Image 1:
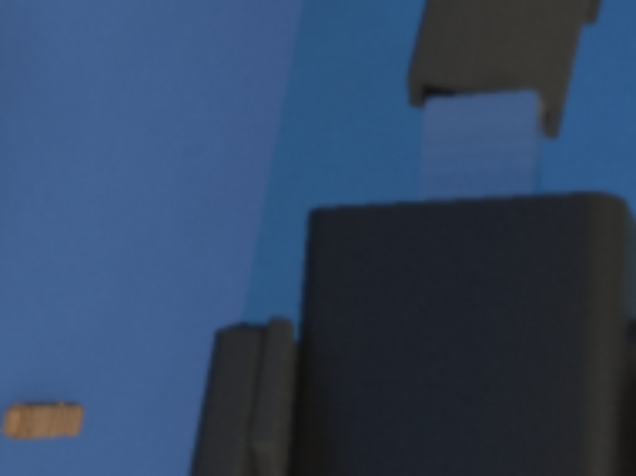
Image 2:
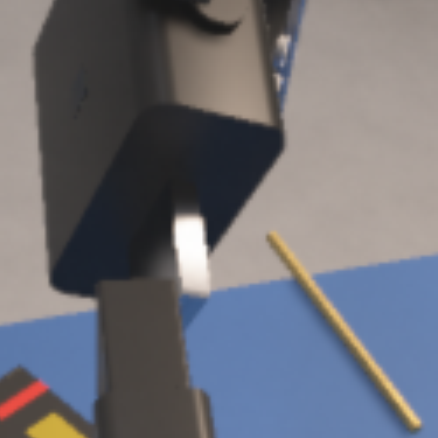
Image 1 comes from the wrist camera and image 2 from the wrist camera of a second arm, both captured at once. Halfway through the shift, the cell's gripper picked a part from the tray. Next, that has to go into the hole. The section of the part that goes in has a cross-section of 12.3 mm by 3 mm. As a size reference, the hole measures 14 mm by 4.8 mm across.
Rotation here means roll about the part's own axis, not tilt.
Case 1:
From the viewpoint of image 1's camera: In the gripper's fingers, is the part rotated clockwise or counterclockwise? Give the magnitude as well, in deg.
19° counterclockwise

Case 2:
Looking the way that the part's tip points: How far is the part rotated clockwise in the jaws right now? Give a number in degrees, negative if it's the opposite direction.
-19

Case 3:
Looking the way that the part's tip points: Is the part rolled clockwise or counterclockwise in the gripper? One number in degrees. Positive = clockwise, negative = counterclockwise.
-19
